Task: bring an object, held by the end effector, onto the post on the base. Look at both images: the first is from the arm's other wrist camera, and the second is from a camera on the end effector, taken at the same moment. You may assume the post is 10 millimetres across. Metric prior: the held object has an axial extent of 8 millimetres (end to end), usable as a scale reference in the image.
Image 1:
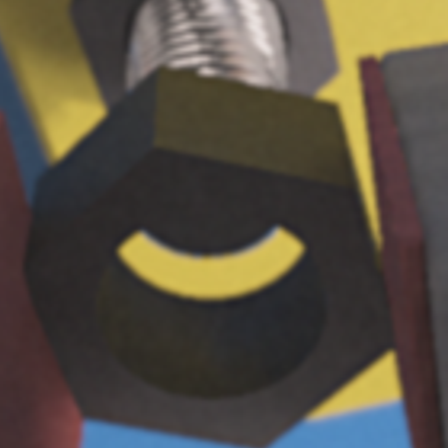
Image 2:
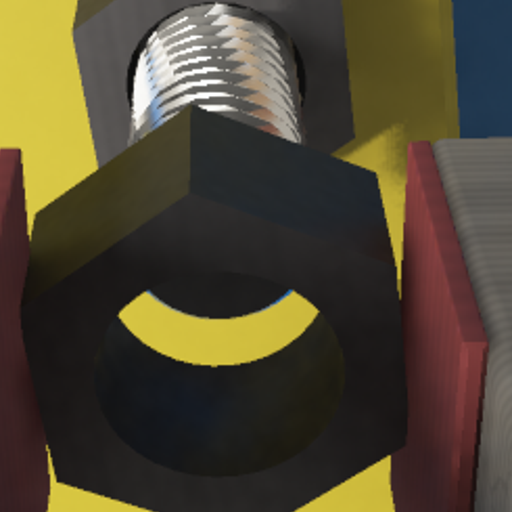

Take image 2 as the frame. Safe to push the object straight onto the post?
Yes. It's lined up and straight, so guide it straight on.
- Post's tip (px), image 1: (208, 189)
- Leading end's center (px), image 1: (210, 212)
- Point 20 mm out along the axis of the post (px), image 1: (212, 443)
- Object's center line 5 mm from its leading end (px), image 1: (211, 267)
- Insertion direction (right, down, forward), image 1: [-0.02, -0.49, 0.87]
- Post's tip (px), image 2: (219, 242)
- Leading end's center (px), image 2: (217, 273)
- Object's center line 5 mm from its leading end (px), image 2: (218, 332)
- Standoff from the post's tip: 2.6 mm
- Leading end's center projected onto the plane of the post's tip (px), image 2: (217, 245)
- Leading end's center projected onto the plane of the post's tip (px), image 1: (210, 186)
